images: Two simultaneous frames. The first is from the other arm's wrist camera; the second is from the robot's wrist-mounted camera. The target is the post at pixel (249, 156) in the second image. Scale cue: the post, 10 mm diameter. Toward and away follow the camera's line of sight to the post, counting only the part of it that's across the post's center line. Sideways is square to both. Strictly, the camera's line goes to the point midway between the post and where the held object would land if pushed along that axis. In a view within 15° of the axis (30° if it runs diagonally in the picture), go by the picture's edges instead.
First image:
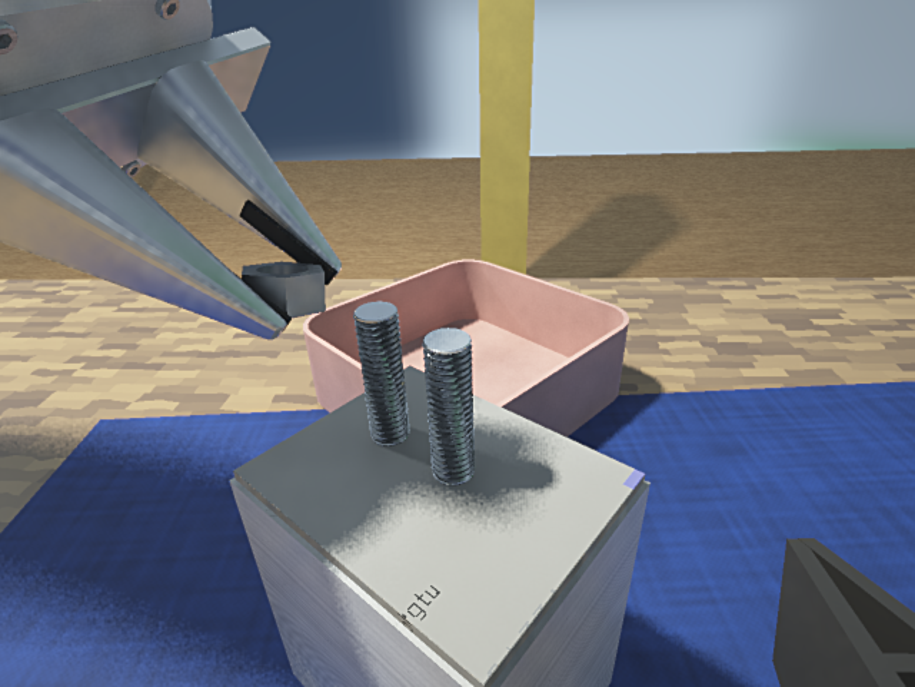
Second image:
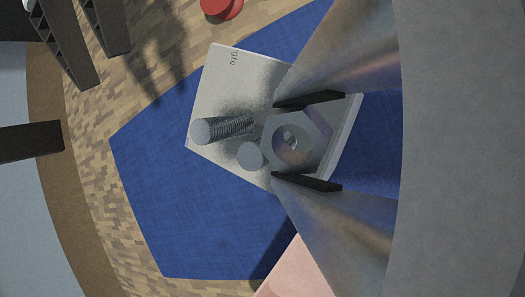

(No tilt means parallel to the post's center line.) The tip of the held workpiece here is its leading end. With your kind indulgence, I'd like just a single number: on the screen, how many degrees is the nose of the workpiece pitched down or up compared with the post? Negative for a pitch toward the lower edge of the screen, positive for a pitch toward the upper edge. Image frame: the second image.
+11°

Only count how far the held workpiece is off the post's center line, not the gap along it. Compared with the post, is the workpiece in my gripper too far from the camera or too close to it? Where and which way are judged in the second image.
It's too close to the camera.

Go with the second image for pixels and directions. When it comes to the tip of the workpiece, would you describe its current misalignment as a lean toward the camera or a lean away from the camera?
Toward

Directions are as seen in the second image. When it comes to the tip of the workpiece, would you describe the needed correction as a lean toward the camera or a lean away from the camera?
Away
